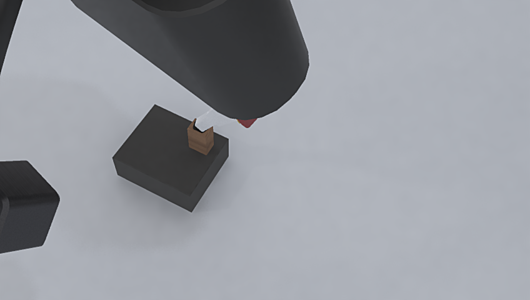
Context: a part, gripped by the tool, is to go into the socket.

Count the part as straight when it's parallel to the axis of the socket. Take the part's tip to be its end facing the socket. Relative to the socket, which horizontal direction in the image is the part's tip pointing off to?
Left

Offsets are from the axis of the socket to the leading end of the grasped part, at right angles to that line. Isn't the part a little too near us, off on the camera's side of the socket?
Yes

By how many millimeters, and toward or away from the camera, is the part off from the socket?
2.3 mm toward the camera.

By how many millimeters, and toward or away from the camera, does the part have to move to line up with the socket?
2.3 mm away from the camera.

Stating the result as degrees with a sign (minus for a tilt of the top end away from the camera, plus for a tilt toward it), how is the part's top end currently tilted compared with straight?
+20°
